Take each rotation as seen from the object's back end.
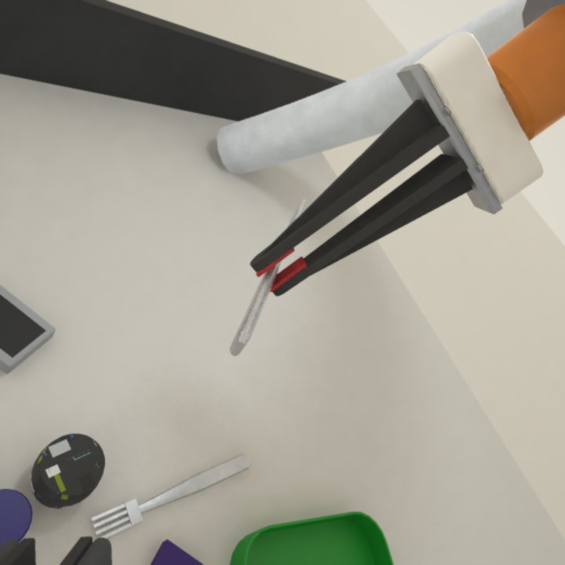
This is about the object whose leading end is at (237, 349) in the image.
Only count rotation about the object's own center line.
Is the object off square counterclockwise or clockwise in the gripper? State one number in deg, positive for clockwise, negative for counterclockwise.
24
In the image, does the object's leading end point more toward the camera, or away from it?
Toward
